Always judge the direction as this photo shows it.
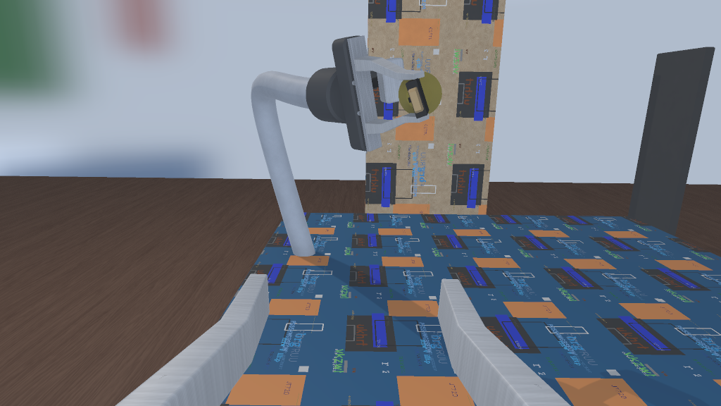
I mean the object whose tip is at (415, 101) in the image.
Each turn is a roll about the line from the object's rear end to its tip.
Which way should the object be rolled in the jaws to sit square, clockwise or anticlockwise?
Clockwise
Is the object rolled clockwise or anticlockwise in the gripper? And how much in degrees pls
Anticlockwise, 11.3°
